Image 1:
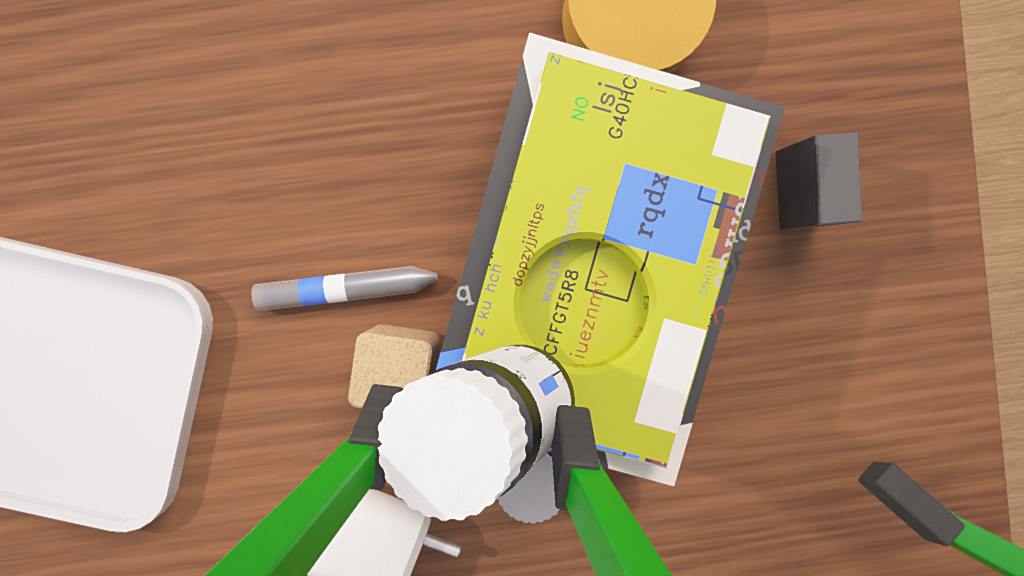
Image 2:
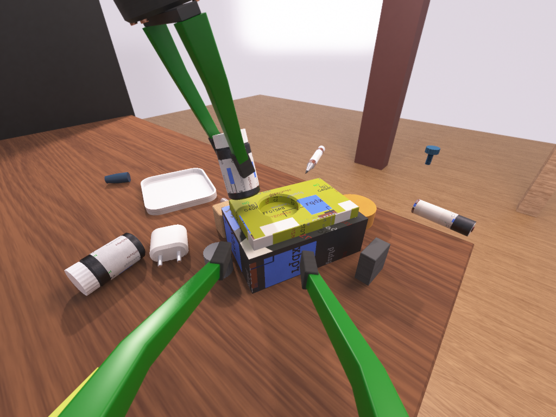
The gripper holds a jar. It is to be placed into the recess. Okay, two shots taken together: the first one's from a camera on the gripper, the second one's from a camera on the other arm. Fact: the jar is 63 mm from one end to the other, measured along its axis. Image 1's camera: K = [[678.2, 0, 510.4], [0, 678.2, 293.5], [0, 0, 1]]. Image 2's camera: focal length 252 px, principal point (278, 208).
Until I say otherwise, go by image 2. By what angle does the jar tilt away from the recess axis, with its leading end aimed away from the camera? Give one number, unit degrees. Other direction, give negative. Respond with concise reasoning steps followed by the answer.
Leading end at (244, 194)
10 mm back along its center line: (242, 185)
If it were straight, that would be at (244, 186)
The difference has a component of 1.3 px farther from the camera
At about 0.49 px/mm, that's 1.3 / 0.49 = 2.7 mm
Its rear end leans asin(2.7 / 10) = 16° that way, so its leading end points closer to the camera
Final answer: -16
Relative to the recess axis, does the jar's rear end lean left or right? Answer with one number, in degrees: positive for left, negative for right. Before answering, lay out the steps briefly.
Leading end at (244, 194)
10 mm back along its center line: (242, 185)
If it were straight, that would be at (244, 186)
The difference has a component of 1.7 px left
At about 1.0 px/mm, that's 1.7 / 1.0 = 1.7 mm
Its rear end leans asin(1.7 / 10) = 10° that way, so its leading end points right
Final answer: 10
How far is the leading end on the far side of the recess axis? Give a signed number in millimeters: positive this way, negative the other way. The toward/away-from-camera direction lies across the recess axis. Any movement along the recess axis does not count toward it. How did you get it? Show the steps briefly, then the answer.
Leading end at (244, 194), recess at (278, 204)
Gap along the axis ≈ 14.2 mm
Pushed straight in, it lands at (246, 206)
Its miss has a component of 0.1 px closer to the camera
Scale that way ≈ 0.52 px/mm
Offset = 0.1 / 0.52 = 0.2 mm
Final answer: -0.2
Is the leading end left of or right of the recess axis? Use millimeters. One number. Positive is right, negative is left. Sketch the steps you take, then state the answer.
Leading end at (244, 194), recess at (278, 204)
Gap along the axis ≈ 14.2 mm
Pushed straight in, it lands at (246, 206)
Its miss has a component of 32.7 px left
Scale that way ≈ 0.94 px/mm
Offset = 32.7 / 0.94 = 34.8 mm
Final answer: -34.8
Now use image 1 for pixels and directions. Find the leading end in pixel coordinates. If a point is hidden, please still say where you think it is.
(522, 397)
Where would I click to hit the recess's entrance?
(585, 303)
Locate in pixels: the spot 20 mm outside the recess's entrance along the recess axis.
(594, 307)
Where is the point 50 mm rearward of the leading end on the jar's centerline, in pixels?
(463, 434)
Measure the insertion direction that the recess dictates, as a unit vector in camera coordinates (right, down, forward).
[-0.02, -0.05, 1.00]
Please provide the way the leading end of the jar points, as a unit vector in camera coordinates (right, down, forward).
[0.29, -0.03, 0.96]
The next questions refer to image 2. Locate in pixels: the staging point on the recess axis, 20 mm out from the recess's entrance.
(278, 188)
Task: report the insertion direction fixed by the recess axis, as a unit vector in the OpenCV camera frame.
[0.01, 0.83, 0.56]
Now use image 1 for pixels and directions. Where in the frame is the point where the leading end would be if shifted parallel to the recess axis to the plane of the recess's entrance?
(521, 389)
